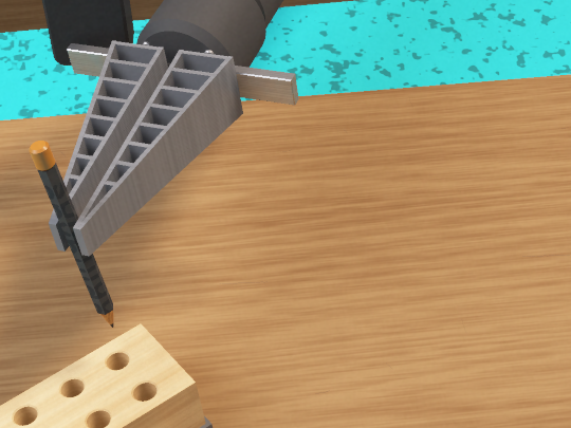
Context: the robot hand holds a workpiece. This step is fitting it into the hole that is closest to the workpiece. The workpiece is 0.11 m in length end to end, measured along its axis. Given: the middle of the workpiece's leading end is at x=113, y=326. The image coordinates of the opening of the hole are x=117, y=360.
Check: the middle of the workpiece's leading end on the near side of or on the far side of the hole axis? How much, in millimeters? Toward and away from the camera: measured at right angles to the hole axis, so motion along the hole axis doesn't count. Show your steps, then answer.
Leading end at x=113, y=326, hole at x=117, y=360
Gap along the axis ≈ 18.9 mm
Pushed straight in, it lands at x=121, y=353
Its miss has a component of 5.9 px to the far side
Scale that way ≈ 1.5 px/mm
Offset = 5.9 / 1.5 = 3.9 mm
Final answer: far side, 3.9 mm
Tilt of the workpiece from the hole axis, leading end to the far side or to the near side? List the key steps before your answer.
If it were straight, the workpiece would be seen about 45° from end-on
It's seen about 48° from end-on
Its back end leans 48 - 45 = 3° to the far side, so its leading end points to the near side
Final answer: near side
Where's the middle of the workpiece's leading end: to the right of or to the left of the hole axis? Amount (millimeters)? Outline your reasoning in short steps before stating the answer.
Leading end at x=113, y=326, hole at x=117, y=360
Gap along the axis ≈ 18.9 mm
Pushed straight in, it lands at x=121, y=353
Its miss has a component of 5.5 px right
Scale that way ≈ 2.09 px/mm
Offset = 5.5 / 2.09 = 2.6 mm
Final answer: right, 2.6 mm
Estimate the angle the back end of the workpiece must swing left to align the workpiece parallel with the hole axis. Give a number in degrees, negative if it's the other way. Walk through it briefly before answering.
Leading end at x=113, y=326
50 mm back along its center line: x=81, y=250
If it were straight, that would be at x=89, y=251
The difference has a component of 7.8 px left
At about 2.27 px/mm, that's 7.8 / 2.27 = 3.4 mm
Its back end leans asin(3.4 / 50) = 4° that way, so its leading end points right
Final answer: -4
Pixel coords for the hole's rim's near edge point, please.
x=120, y=368
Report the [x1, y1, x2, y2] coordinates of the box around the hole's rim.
[106, 351, 129, 369]
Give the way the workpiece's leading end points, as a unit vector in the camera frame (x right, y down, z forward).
[0.19, 0.72, 0.67]
